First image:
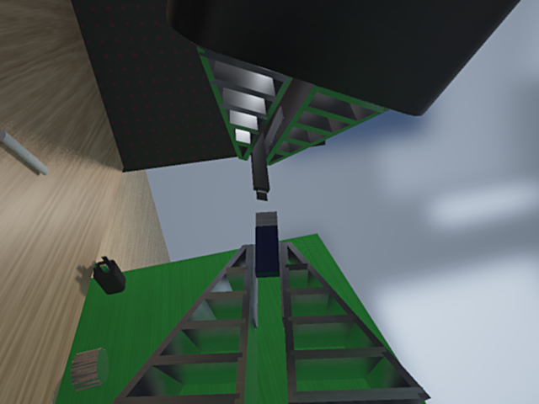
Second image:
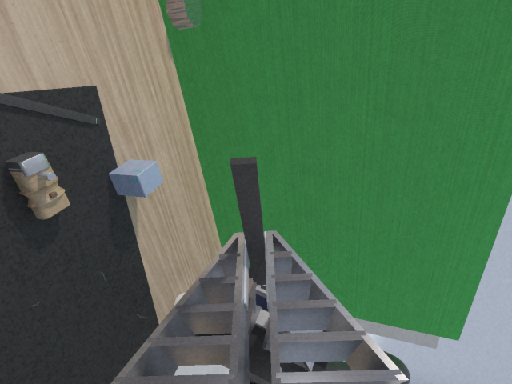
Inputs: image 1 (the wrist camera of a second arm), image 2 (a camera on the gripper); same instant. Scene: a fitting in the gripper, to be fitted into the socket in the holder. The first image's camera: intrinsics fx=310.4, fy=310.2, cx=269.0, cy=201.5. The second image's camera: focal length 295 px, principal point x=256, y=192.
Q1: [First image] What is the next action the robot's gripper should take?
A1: Swing the fitting's back end 4 degrees right, pivoting on its tip. Twist it 25 degrees clockwise, as seen from its back end. Shift the fitting 1.5 mm right and 1.1 mm farther from the camera. Then push it straight in.
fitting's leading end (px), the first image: x=262, y=199
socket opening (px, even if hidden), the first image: x=266, y=215
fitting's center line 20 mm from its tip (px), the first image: x=259, y=164
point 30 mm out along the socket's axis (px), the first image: x=265, y=160
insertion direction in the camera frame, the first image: [0.02, 0.77, -0.63]
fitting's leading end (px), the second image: x=261, y=283
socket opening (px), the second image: x=265, y=288
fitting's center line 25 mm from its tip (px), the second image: x=257, y=257
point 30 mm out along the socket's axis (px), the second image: x=266, y=260
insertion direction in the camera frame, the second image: [0.01, 0.61, 0.79]
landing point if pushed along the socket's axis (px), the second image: x=261, y=289
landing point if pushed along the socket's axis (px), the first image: x=262, y=213

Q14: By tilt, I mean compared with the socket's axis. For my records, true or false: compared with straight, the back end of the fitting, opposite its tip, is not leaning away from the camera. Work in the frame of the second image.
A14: False

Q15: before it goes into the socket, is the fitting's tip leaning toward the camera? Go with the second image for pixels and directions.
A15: yes
